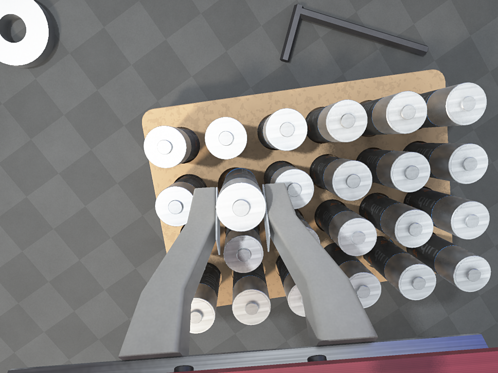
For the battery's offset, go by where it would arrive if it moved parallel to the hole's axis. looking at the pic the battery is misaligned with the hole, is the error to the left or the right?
to the right
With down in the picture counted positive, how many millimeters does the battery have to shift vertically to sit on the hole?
0.9 mm
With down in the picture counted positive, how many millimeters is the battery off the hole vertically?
-0.9 mm
